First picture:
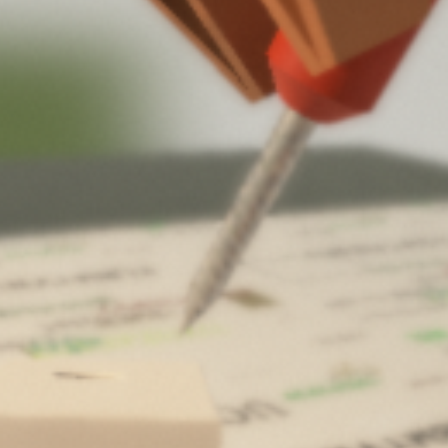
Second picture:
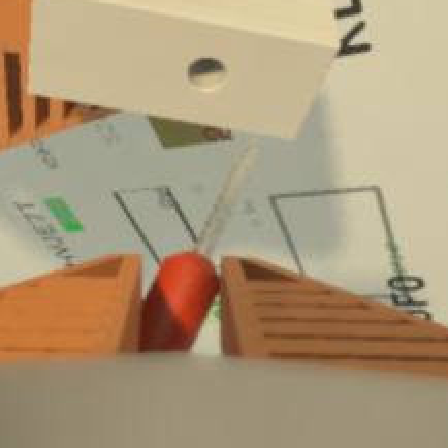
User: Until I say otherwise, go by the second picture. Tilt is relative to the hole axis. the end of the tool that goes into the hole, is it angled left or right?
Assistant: right

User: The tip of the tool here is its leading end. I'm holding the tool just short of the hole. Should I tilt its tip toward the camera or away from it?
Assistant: Away from the camera.

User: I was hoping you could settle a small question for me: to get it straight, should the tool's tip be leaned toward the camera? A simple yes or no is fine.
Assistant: No

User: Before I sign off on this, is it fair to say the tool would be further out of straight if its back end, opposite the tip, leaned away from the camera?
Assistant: Yes

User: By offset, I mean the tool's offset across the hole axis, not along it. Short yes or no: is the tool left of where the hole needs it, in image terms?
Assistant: No

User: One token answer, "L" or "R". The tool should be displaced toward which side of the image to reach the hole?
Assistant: L

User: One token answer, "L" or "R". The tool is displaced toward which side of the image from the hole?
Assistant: R

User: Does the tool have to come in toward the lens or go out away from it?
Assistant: in

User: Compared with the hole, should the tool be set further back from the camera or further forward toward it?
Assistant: Further forward
